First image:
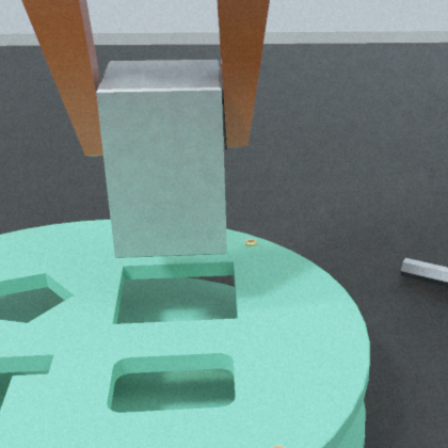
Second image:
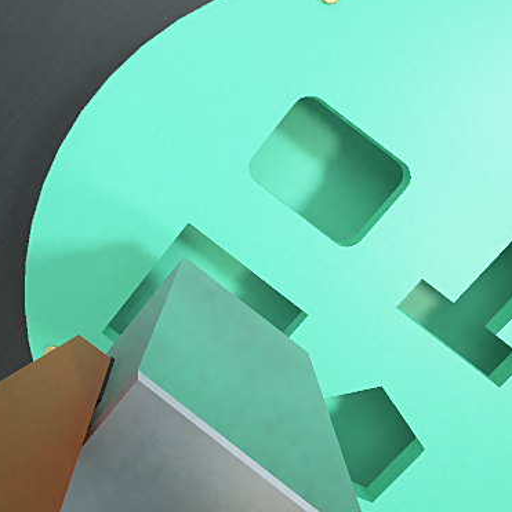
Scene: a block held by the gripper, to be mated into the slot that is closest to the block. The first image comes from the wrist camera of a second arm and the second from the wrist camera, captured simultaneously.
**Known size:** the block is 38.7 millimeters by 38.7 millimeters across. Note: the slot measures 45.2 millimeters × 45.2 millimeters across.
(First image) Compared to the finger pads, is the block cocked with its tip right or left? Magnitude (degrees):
Left, 2 deg

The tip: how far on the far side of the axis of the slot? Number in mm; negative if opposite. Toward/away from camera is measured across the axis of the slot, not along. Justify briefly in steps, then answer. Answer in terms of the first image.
The first image: tip at (173, 233), slot at (177, 290)
The second image: tip at (198, 359), slot at (202, 324)
Let g be the gap along the axis, d the offset away from the first image's camera, and s the offset to the right in the first image
s ≈ 0.0 mm
In the first image it looks 21.3 mm out along the axis: 0.87 g + 0.49 d = 21.3
In the second image it looks 8.8 mm out along the axis: 0.39 g + 0.83 d - 0.4 s = 8.8
Solving: g = 25.2 mm, d = -1.2 mm
Answer: -1.2

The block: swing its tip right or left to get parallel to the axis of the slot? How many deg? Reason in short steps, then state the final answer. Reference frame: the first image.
Tip at (173, 233)
50 mm back along its center line: (163, 99)
If it were straight, that would be at (163, 99)
The difference has a component of 0.4 px right
At about 2.99 px/mm, that's 0.4 / 2.99 = 0.1 mm
Its back end leans asin(0.1 / 50) = 0° that way
Answer: 0 deg
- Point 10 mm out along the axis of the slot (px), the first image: (175, 267)
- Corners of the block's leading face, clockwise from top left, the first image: (125, 214), (222, 211), (225, 254), (117, 258)
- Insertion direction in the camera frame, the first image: [-0.01, 0.87, 0.49]
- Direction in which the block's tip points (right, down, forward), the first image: [-0.01, 0.87, 0.49]
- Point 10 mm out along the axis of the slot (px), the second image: (199, 338)
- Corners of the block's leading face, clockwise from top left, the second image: (184, 259), (304, 351), (211, 455), (98, 367)
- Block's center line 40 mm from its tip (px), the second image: (181, 468)
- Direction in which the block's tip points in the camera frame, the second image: [0.11, -0.12, 0.99]
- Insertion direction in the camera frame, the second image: [0.11, -0.12, 0.99]
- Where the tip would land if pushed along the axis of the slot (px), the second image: (204, 321)
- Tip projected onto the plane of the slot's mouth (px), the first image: (177, 292)
